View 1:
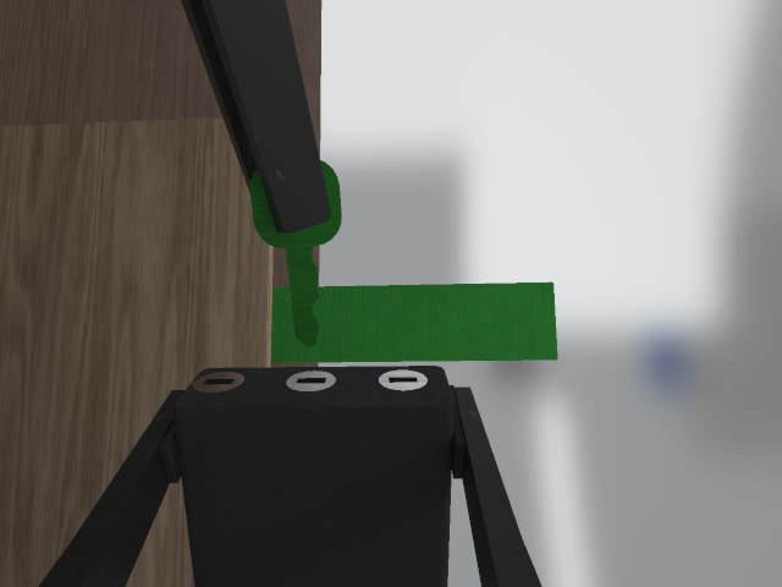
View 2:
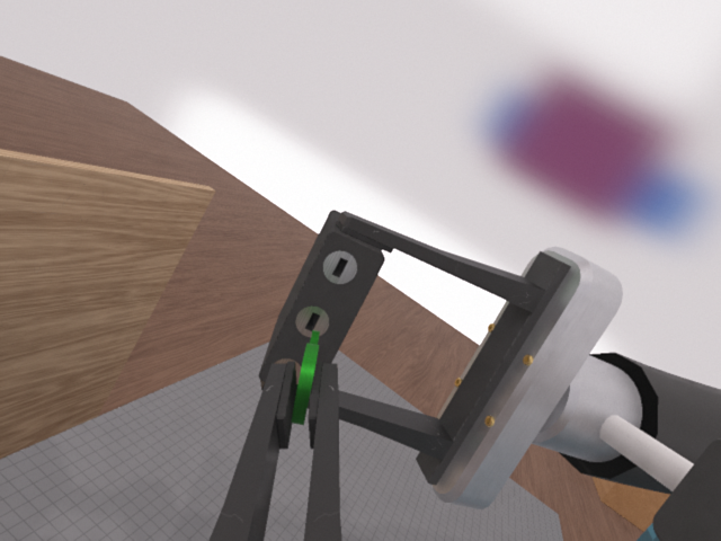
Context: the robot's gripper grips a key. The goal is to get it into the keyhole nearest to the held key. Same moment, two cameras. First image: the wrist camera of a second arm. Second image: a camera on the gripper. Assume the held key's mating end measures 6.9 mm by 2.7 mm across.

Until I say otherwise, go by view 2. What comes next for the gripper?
Tilt the key's back end 2.5° to the right and 2.2° nearer to the camera, pivoting on its leading end. Twist it 15.5° clockwise, as seen from its back end. Shift the key 2 mm to the left. Then guide it straight in.
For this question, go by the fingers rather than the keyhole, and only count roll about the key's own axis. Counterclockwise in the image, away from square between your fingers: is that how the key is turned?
No
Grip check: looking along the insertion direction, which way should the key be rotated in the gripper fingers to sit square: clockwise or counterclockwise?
Counterclockwise
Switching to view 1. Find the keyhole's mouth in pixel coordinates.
[311, 380]
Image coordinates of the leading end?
[309, 345]
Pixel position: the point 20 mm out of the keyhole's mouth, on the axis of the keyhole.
[308, 308]
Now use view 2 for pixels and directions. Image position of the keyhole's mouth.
[312, 321]
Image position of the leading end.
[315, 333]
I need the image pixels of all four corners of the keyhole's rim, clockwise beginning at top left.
[312, 312], [320, 315], [312, 331], [304, 328]
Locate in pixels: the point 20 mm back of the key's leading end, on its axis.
[310, 358]
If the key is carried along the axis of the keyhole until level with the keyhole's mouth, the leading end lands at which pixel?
[316, 323]
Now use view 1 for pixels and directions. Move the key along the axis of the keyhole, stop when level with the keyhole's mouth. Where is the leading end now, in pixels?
[311, 383]
